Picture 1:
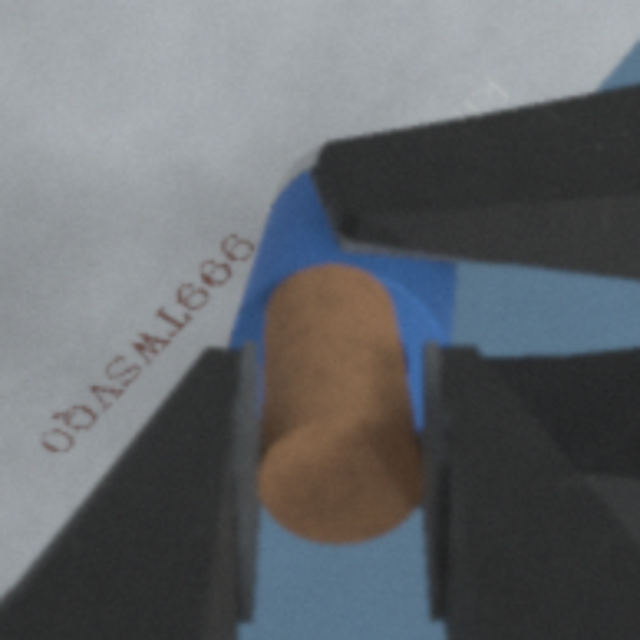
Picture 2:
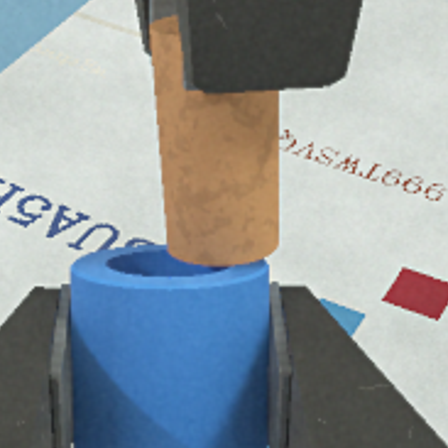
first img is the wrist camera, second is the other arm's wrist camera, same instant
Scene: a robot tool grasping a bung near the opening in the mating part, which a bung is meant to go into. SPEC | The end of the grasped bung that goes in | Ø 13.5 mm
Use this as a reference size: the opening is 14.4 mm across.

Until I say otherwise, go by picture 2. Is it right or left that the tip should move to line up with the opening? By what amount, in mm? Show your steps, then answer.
Tip at x=223, y=245, opening at x=169, y=263
Gap along the axis ≈ 1.5 mm
Pushed straight in, it lands at x=223, y=258
Its miss has a component of 53.5 px right
Scale that way ≈ 8.85 px/mm
Offset = 53.5 / 8.85 = 6.0 mm
Answer: left, 6.0 mm
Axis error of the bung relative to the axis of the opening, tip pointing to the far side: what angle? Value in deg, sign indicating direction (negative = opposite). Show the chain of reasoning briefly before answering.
Tip at x=223, y=245
10 mm back along its center line: x=220, y=162
If it were straight, that would be at x=222, y=159
The difference has a component of 1.9 px to the near side
At about 1.21 px/mm, that's 1.9 / 1.21 = 1.6 mm
Its back end leans asin(1.6 / 10) = 9° that way, so its tip points to the far side
Answer: 9
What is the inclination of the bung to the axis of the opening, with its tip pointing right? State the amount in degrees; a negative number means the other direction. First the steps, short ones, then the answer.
Tip at x=223, y=245
10 mm back along its center line: x=220, y=162
If it were straight, that would be at x=222, y=159
The difference has a component of 3.2 px left
At about 8.89 px/mm, that's 3.2 / 8.89 = 0.4 mm
Its back end leans asin(0.4 / 10) = 2° that way, so its tip points right
Answer: 2
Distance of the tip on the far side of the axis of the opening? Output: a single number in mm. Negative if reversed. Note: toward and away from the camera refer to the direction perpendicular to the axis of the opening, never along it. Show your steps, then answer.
Picture 2: tip at x=223, y=245, opening at x=169, y=263
Picture 1: tip at x=330, y=318, opening at x=337, y=365
Let g be the gap along the axis, d the offset away from picture 2's camera, and s the offset to the right in picture 2
s ≈ 6.0 mm
In picture 2 it looks 1.9 mm out along the axis: 0.98 g + 0.21 d = 1.9
In picture 1 it looks -1.6 mm across the axis (right is positive): -1.0 d + 0.09 s = -1.6
Solving: g = 1.5 mm, d = 2.1 mm
Answer: 2.1
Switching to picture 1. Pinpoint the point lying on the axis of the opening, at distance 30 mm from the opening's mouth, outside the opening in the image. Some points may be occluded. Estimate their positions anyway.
x=301, y=541
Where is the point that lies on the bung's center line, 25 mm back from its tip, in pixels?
x=341, y=476
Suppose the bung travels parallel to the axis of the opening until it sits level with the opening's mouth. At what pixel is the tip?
x=331, y=310
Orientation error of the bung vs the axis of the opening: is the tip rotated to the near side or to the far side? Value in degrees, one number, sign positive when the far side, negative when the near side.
-3
